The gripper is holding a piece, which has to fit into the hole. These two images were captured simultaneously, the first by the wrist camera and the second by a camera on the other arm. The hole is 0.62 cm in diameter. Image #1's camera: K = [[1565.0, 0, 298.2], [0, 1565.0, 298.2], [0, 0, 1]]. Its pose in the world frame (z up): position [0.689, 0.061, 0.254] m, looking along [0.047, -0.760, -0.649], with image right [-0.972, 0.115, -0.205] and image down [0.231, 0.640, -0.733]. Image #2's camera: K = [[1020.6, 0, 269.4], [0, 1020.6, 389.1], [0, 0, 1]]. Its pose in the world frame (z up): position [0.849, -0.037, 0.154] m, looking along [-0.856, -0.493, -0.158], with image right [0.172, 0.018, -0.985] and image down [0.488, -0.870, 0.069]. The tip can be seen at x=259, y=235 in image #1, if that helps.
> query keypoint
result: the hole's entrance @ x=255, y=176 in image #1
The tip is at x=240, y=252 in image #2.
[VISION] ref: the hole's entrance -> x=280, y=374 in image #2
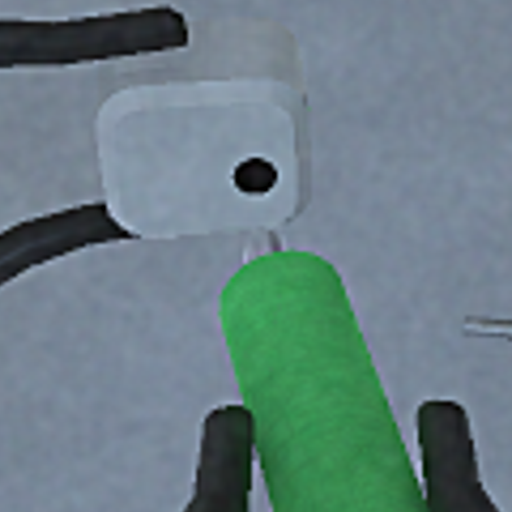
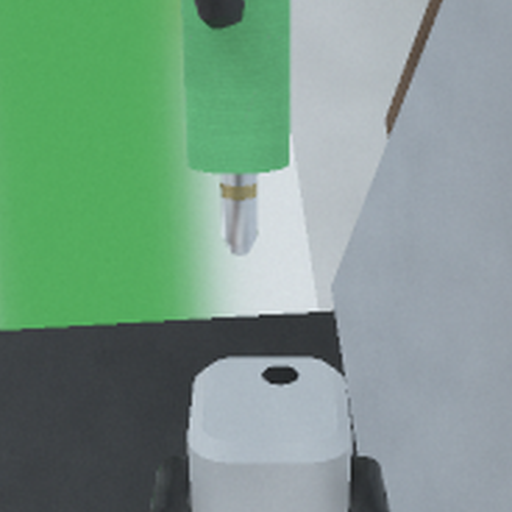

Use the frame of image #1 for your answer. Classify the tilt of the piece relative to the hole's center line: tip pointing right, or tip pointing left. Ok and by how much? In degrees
8 degrees left
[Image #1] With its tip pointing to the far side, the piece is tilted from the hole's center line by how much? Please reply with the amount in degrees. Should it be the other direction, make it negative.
0
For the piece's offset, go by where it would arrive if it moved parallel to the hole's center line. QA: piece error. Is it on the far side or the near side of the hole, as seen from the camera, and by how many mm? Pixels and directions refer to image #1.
Near side, 6 mm
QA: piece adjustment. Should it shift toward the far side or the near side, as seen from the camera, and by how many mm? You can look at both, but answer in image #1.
Far side, 6 mm
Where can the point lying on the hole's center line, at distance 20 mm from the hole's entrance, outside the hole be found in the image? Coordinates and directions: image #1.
x=262, y=263
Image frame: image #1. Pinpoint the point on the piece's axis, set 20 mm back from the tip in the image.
x=291, y=333
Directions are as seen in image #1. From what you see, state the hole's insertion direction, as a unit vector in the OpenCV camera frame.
[-0.07, -0.63, 0.77]
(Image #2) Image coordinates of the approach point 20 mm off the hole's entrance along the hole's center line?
x=281, y=266
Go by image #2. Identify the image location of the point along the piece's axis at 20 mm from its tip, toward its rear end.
x=237, y=122
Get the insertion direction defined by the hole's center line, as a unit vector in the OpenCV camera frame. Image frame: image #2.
[0.00, 0.85, 0.53]
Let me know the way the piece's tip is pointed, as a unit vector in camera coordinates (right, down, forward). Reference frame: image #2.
[0.01, 0.91, 0.41]
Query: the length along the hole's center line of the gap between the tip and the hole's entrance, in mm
22
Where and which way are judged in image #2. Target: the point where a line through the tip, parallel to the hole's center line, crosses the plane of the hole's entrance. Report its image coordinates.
x=242, y=375
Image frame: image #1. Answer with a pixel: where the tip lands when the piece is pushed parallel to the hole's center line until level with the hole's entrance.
x=252, y=138
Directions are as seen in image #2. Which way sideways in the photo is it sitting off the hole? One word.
left
